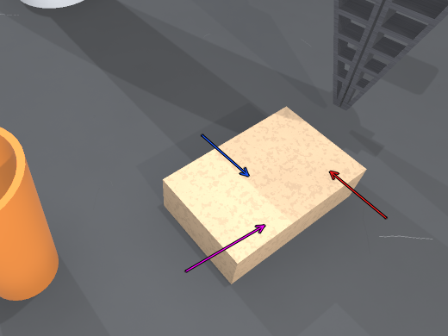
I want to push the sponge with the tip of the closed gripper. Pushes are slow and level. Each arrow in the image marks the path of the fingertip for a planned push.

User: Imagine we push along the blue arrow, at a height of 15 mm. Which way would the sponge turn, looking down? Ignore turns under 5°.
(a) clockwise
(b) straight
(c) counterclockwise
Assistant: b
